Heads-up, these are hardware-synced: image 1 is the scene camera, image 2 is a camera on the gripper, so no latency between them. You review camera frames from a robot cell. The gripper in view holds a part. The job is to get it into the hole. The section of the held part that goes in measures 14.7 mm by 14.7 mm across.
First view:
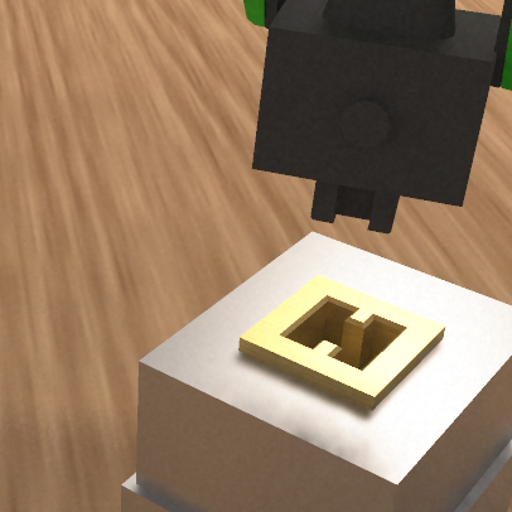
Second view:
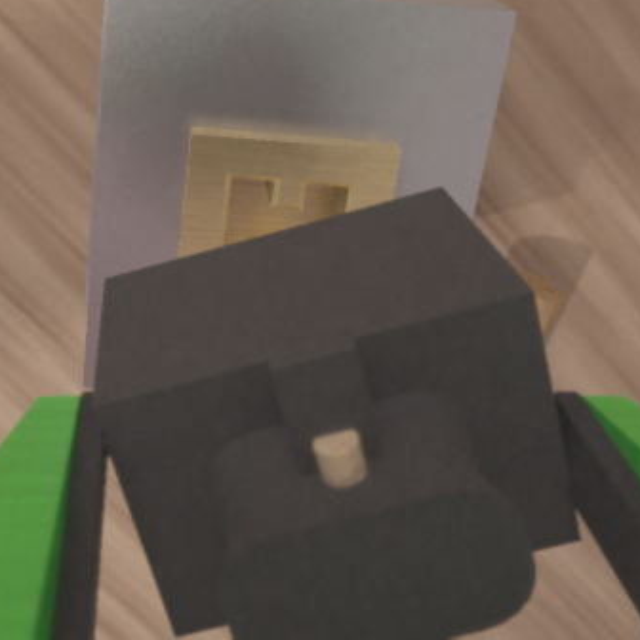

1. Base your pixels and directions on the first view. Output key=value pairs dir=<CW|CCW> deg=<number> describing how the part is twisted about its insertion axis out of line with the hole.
dir=CCW deg=21
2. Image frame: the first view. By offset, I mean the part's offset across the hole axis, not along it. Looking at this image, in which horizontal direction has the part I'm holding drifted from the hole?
To the left.
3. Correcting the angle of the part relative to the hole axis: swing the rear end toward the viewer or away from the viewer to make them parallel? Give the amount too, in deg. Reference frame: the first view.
2° toward
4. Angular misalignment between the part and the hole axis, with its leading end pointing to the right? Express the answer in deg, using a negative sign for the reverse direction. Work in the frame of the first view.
-2
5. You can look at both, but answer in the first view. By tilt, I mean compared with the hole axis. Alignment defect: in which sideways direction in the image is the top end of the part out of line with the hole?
Right
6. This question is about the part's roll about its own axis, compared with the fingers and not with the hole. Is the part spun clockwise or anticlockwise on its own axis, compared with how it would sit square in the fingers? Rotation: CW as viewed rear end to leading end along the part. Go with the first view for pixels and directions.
anticlockwise
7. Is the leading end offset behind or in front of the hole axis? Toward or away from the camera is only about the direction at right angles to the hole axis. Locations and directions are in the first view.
behind
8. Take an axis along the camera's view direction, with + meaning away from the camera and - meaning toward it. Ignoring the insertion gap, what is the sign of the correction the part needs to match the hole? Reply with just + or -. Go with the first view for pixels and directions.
-
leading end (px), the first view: [355, 210]
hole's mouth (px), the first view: [343, 331]
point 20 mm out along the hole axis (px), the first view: [356, 242]
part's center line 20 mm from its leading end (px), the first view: [373, 109]
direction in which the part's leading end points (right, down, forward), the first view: [-0.06, 0.84, 0.53]
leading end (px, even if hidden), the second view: [286, 293]
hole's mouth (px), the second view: [283, 238]
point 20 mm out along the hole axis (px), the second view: [300, 303]
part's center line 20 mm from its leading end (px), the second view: [312, 378]
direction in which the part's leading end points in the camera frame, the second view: [-0.01, -0.32, 0.95]
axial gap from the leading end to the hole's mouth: 24.4 mm
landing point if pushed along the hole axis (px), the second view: [267, 214]
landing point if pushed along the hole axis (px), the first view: [340, 318]
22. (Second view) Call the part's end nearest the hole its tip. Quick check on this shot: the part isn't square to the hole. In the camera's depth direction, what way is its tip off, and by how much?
Away from the camera, 2°
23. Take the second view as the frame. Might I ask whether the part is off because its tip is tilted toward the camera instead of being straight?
No
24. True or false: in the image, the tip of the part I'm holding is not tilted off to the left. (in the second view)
False
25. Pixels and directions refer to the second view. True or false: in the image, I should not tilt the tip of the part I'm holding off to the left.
True
